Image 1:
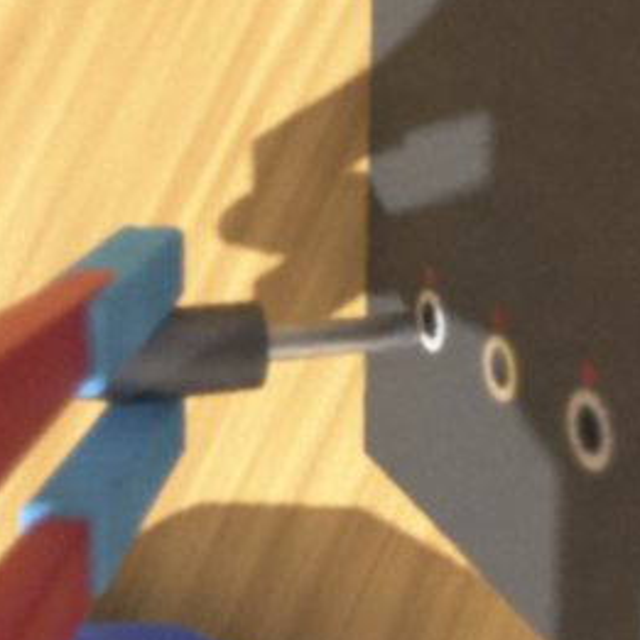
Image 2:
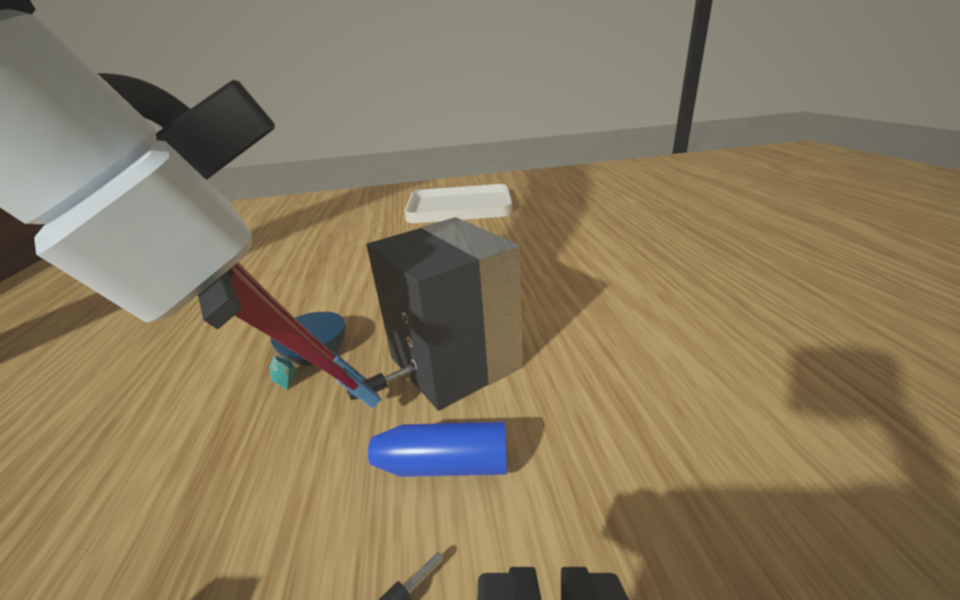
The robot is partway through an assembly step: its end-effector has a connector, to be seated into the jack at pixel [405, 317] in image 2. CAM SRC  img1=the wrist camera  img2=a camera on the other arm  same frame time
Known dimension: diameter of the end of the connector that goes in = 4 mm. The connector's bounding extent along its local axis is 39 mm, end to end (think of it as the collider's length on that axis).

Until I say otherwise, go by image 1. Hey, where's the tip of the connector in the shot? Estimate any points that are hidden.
x=413, y=329
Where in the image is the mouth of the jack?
x=589, y=430
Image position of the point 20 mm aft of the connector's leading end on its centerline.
x=238, y=346
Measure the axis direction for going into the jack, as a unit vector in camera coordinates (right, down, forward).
[0.90, -0.03, 0.44]
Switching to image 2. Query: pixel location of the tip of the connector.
x=412, y=367
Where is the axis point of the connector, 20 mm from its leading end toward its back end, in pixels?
x=380, y=381
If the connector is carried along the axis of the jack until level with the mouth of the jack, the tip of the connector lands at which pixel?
x=415, y=366
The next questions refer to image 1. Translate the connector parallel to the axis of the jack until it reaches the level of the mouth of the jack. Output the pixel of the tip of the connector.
x=426, y=327
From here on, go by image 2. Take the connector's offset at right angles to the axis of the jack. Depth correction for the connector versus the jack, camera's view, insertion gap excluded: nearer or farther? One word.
nearer
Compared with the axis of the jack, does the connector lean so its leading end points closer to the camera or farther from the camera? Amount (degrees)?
1.4 degrees closer
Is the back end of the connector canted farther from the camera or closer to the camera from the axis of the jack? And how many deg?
1.4 degrees farther
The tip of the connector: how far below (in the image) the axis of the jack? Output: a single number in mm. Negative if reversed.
+28.1
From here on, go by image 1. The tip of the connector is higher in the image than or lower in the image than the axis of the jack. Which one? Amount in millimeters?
12.0 mm higher
